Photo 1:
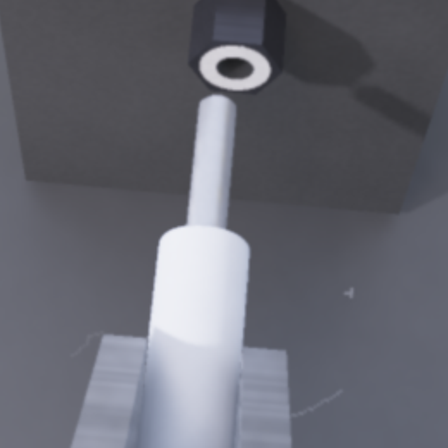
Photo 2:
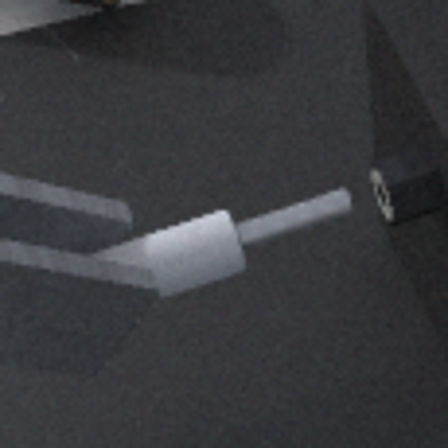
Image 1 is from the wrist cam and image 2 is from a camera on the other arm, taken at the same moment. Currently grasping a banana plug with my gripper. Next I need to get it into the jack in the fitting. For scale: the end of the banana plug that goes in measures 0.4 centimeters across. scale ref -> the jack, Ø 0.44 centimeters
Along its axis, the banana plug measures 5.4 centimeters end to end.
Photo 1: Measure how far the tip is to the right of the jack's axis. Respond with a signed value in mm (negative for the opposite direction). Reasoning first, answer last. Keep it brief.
Tip at (218, 102), jack at (235, 68)
Gap along the axis ≈ 4.2 mm
Pushed straight in, it lands at (221, 71)
Its miss has a component of 13.3 px to the left
Scale that way ≈ 9.07 px/mm
Offset = 13.3 / 9.07 = 1.5 mm
=> -1.5

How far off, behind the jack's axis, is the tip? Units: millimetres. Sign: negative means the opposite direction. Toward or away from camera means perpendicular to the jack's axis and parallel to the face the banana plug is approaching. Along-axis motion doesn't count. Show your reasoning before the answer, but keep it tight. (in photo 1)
Photo 1: tip at (218, 102), jack at (235, 68)
Photo 2: tip at (352, 200), jack at (382, 194)
Let g be the gap along the axis, d the offset away from photo 1's camera, and s the offset to the right in photo 1
s ≈ -1.5 mm
In photo 1 it looks 3.9 mm out along the axis: 0.8 g + 0.6 d = 3.9
In photo 2 it looks -0.6 mm across the axis (down is positive): 0.63 d + 0.78 s = -0.6
Solving: g = 4.2 mm, d = 0.9 mm
=> 0.9
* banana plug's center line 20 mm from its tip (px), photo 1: (202, 265)
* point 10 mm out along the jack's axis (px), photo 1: (228, 143)
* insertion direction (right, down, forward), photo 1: [0.07, -0.86, 0.51]
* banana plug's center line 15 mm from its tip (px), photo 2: (255, 233)
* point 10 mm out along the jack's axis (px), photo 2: (317, 215)
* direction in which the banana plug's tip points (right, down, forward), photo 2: [0.92, -0.34, 0.18]
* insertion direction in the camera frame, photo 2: [0.92, -0.33, 0.19]
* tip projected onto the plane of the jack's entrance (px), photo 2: (378, 191)
